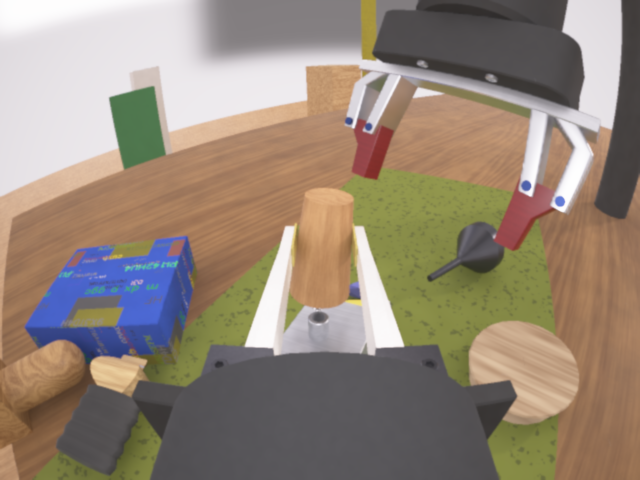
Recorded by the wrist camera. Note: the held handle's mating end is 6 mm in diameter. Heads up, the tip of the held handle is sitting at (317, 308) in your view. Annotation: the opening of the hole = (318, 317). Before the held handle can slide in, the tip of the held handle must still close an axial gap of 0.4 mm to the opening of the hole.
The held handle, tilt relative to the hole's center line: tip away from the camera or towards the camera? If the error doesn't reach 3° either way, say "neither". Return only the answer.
neither
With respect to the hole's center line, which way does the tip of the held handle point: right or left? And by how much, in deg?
left, 5.4°
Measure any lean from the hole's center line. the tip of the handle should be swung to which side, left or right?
right
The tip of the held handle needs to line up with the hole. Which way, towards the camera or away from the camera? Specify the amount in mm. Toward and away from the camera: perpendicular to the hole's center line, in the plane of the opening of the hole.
towards, 7 mm
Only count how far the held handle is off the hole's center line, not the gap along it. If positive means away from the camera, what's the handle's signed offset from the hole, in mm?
+7 mm
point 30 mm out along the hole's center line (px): (317, 268)
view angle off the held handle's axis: 50.8°
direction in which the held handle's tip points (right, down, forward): [-0.09, 0.88, 0.46]
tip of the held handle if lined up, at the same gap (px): (318, 316)
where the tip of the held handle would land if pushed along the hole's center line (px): (317, 308)
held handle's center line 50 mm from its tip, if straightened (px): (316, 221)
